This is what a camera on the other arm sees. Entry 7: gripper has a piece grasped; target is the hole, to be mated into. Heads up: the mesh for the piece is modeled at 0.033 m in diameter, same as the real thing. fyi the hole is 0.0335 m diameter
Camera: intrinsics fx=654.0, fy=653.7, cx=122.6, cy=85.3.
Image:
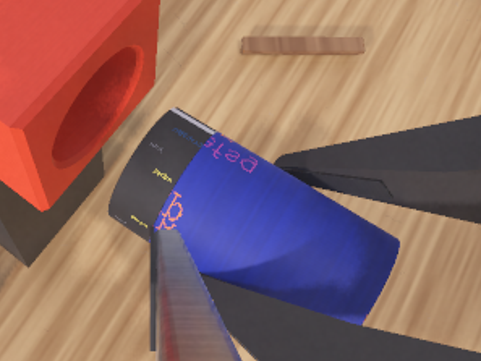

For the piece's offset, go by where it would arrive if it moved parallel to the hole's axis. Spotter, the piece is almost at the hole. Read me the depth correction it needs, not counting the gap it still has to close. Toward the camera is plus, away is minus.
+13.0 mm
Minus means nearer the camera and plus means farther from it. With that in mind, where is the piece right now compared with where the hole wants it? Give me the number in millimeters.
+13.0 mm
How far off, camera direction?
13.0 mm too far from the camera.
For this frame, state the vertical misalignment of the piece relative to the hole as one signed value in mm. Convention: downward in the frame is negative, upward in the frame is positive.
-4.7 mm
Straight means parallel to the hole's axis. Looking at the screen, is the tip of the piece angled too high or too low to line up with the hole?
Too low
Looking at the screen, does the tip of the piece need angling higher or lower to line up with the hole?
Higher
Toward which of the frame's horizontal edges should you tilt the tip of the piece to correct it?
Toward the top edge
